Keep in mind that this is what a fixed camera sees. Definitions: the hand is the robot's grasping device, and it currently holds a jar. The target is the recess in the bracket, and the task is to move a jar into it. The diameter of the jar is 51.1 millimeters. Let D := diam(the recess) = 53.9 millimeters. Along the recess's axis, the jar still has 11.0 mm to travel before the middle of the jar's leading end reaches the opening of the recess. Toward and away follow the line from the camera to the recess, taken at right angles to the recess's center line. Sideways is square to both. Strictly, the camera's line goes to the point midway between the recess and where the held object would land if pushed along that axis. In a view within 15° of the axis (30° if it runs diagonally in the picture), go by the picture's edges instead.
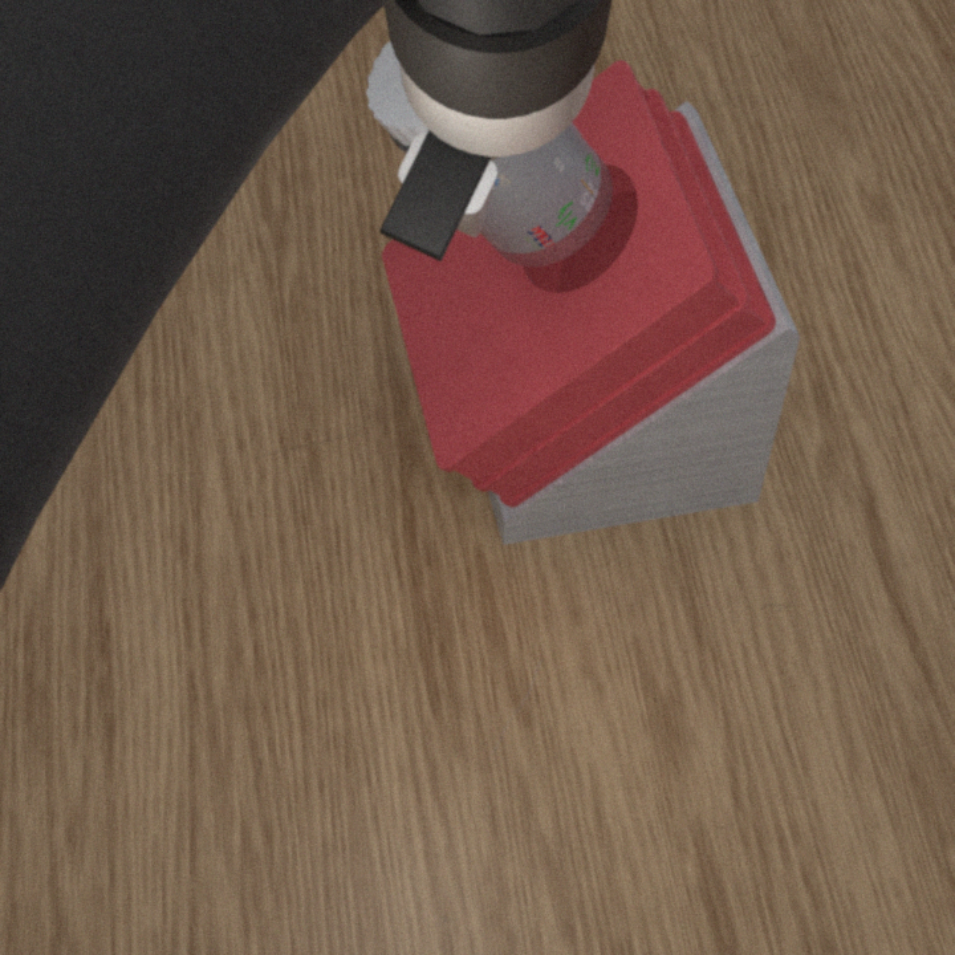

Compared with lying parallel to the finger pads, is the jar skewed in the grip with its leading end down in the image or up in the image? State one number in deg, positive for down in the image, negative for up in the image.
4
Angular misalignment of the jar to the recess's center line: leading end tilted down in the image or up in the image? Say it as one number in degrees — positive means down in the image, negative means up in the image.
8
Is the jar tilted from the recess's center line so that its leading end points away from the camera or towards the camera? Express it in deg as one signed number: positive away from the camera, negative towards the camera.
6
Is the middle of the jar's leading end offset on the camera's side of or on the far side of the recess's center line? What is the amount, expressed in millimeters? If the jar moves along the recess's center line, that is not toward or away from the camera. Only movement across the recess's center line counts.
5.2 mm to the far side
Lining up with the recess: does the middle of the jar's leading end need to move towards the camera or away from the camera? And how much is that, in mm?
5.2 mm towards
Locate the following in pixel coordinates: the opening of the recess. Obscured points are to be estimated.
(578, 227)
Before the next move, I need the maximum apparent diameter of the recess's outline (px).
145
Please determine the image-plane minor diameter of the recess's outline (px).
96
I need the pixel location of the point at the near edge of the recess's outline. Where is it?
(617, 258)
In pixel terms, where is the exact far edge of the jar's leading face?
(518, 181)
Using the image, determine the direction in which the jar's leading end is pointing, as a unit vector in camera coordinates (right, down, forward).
[0.49, 0.40, 0.77]
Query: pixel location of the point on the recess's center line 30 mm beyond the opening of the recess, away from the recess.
(530, 190)
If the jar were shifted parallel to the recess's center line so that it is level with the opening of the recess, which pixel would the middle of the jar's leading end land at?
(570, 223)
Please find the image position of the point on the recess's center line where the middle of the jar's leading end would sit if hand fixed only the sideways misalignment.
(561, 214)
